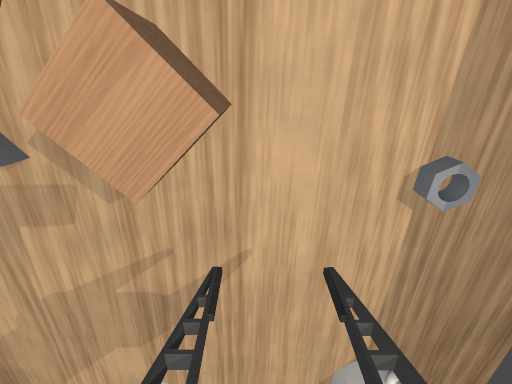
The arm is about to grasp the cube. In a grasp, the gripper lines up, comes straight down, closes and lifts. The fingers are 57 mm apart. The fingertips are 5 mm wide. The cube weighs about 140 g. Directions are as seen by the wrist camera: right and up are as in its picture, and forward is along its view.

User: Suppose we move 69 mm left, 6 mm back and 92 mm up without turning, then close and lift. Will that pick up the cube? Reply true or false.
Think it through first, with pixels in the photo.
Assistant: Open fingertips: (92, 102) and (198, 103)
Their height above the table: 33 mm
Way in: a finger hits the cube at (188, 103).
Answer: false

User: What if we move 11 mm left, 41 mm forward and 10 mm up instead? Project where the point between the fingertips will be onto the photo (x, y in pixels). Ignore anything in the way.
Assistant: (253, 238)

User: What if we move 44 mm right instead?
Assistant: (350, 269)
